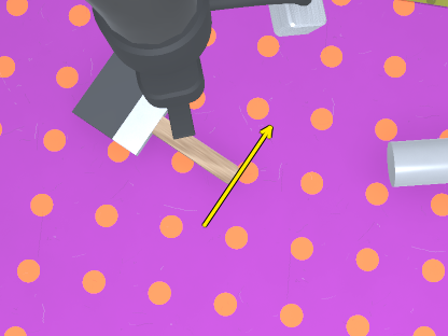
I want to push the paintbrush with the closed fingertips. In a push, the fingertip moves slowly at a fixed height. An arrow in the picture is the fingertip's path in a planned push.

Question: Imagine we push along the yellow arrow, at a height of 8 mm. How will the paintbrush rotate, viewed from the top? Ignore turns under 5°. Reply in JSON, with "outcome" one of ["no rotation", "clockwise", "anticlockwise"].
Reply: {"outcome": "anticlockwise"}
